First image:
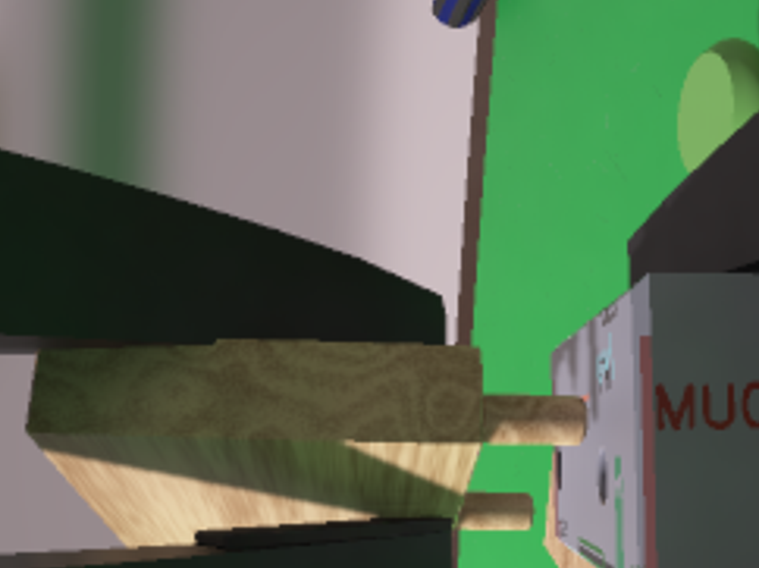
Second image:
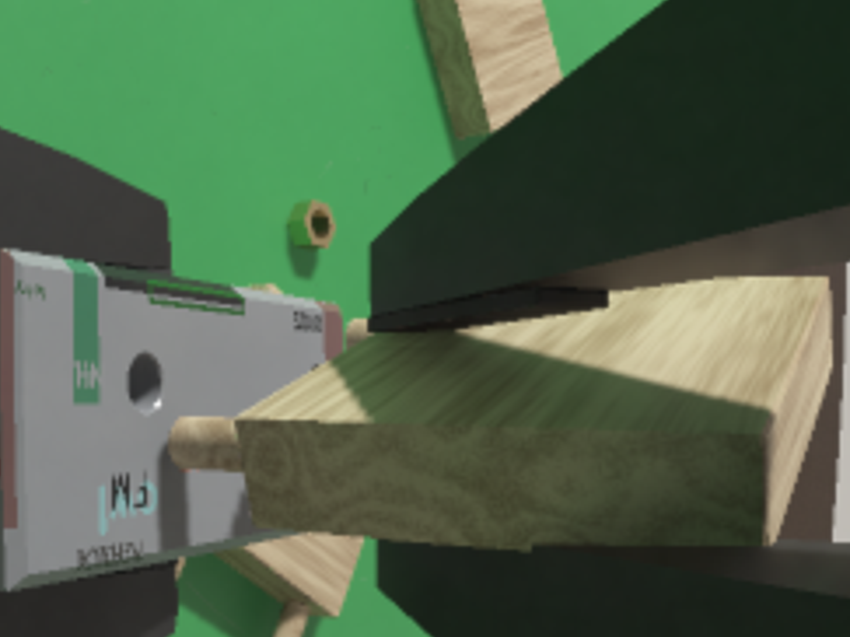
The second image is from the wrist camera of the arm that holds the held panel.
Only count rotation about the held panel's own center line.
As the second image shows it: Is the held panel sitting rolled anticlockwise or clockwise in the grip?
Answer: Anticlockwise
